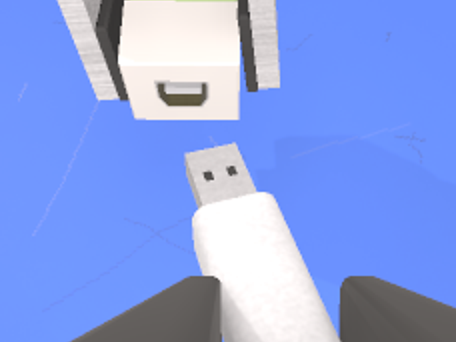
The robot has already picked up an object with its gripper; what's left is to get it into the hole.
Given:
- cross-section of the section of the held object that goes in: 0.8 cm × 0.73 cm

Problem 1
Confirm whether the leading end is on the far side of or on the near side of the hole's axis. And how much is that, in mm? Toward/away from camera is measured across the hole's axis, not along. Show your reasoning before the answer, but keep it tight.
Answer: Leading end at (210, 163), hole at (183, 94)
Gap along the axis ≈ 16.9 mm
Pushed straight in, it lands at (213, 71)
Its miss has a component of 24.2 px to the near side
Scale that way ≈ 3.1 px/mm
Offset = 24.2 / 3.1 = 7.8 mm
Answer: near side, 7.8 mm
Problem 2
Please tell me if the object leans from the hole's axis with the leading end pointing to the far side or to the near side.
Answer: far side
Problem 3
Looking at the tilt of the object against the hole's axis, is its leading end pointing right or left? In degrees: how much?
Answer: left, 16 degrees
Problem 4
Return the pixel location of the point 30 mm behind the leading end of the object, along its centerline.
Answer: (275, 331)
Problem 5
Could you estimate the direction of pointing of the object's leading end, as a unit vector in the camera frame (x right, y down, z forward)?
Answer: [-0.29, -0.69, 0.66]
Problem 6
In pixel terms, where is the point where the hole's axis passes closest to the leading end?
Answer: (178, 182)
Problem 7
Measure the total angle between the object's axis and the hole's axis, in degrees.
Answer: 26 degrees
